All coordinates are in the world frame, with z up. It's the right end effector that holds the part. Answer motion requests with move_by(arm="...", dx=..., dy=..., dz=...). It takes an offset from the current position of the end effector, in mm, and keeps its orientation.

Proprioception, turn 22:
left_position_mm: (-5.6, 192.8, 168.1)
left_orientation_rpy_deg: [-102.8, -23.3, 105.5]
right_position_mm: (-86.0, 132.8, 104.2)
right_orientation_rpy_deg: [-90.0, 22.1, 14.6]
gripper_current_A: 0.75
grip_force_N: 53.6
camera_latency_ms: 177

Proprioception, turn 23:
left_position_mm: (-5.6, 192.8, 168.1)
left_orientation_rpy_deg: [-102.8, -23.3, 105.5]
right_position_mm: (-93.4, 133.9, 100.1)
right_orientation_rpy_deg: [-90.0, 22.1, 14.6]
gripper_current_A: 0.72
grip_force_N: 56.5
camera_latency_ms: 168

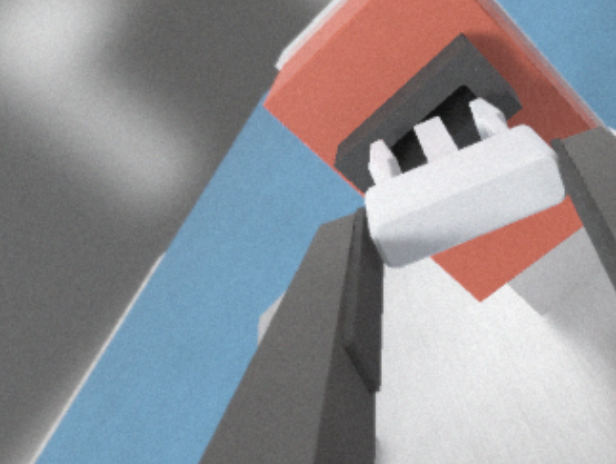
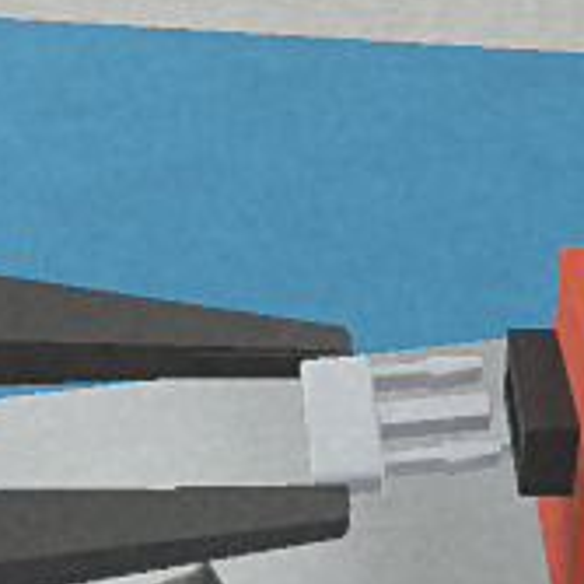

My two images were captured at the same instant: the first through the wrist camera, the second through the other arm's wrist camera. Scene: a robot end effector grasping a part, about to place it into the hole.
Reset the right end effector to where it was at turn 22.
move_by(arm="right", dx=7.4, dy=-1.1, dz=4.1)
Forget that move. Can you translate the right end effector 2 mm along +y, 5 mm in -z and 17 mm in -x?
move_by(arm="right", dx=-17.0, dy=2.0, dz=-5.0)
